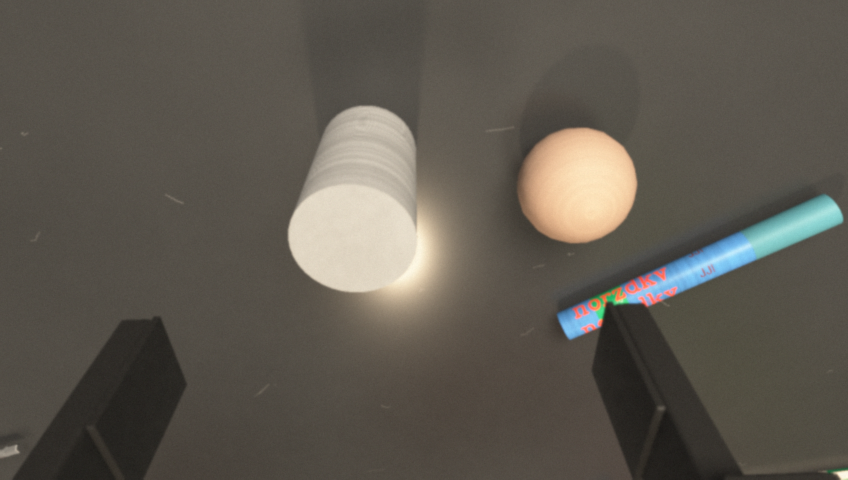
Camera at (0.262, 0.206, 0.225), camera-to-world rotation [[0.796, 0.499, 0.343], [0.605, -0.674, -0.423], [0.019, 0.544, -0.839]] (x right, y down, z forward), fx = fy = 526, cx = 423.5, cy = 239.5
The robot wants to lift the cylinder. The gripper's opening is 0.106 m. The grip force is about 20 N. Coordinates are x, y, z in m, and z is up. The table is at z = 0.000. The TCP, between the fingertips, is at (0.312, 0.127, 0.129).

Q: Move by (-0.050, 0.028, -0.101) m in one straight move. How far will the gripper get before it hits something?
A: All the way
